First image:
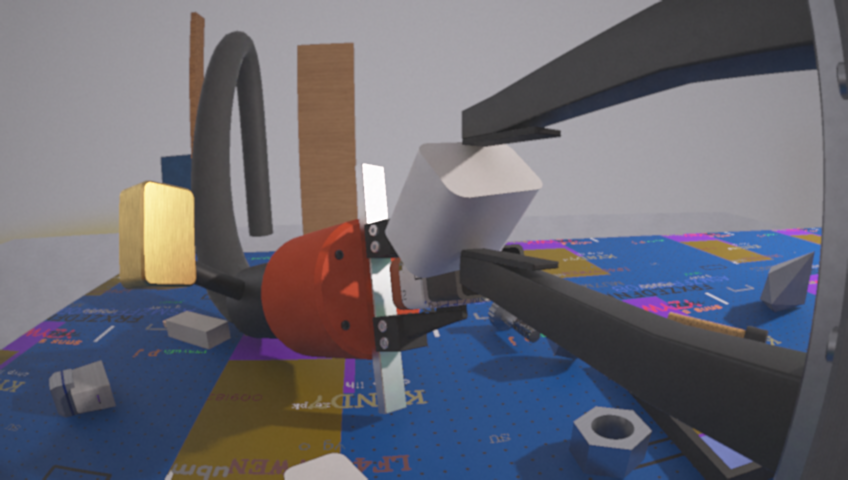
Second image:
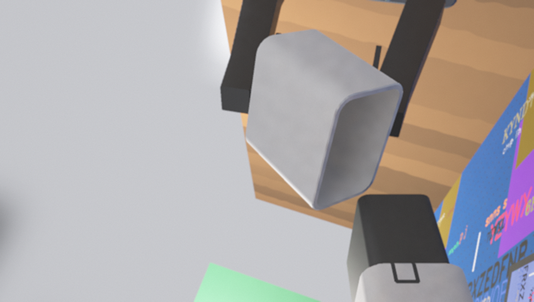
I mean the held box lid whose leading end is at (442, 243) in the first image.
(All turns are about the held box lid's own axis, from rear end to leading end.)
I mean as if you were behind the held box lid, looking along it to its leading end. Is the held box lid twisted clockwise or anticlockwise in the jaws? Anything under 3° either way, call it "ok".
anticlockwise
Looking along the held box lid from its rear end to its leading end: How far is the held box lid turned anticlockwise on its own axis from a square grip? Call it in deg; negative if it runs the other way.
+9.0
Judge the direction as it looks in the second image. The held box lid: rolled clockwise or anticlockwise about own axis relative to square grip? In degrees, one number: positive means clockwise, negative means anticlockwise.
+9.0
